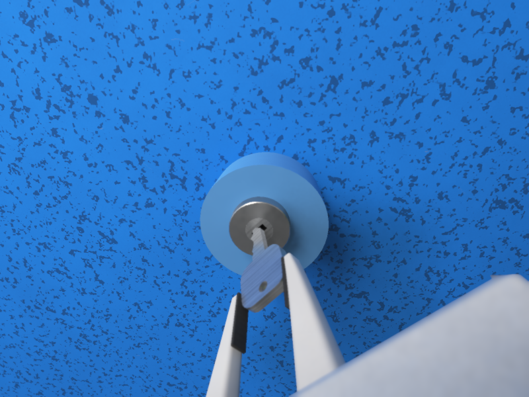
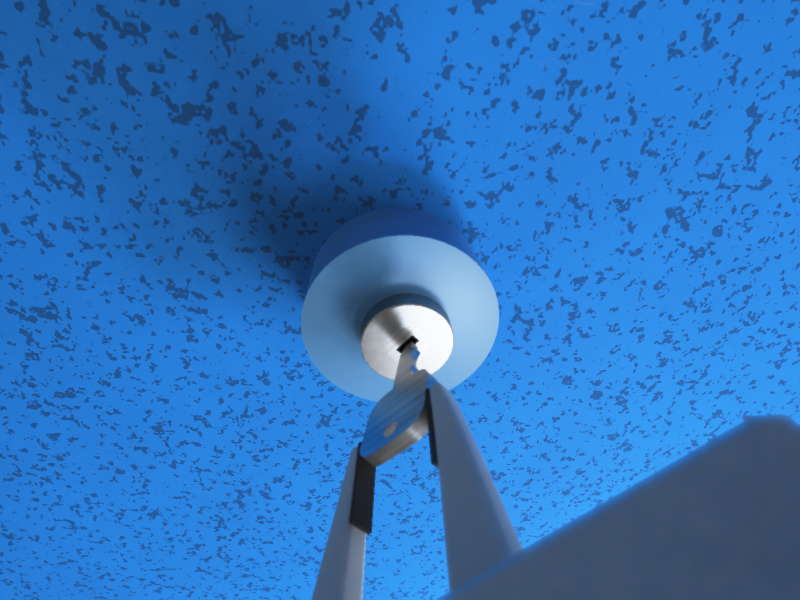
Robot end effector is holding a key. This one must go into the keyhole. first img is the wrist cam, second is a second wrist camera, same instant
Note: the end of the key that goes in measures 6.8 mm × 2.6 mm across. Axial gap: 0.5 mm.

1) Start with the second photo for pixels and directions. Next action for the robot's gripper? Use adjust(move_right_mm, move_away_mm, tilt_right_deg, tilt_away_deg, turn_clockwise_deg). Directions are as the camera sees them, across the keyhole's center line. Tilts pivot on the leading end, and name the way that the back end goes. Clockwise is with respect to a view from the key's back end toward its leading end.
adjust(-1.4, -0.4, 11, 5, 0)
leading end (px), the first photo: (256, 230)
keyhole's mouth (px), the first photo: (259, 230)
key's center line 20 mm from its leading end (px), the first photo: (261, 258)
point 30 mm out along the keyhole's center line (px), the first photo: (251, 270)
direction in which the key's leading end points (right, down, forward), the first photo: [-0.12, -0.43, 0.89]
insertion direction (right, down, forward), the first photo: [0.07, -0.38, 0.92]
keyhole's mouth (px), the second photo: (407, 345)
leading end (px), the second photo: (412, 346)
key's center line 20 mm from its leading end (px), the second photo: (404, 387)
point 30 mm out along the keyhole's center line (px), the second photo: (418, 418)
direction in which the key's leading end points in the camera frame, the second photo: [0.12, -0.44, 0.89]
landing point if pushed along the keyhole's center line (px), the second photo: (412, 345)
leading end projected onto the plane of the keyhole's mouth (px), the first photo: (256, 230)

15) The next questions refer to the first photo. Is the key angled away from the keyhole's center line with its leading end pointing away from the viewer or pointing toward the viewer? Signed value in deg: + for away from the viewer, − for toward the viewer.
-2

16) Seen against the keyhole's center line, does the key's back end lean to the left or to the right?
right

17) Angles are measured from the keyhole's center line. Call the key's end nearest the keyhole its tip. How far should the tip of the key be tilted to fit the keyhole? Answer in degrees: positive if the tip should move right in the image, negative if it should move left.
+12°
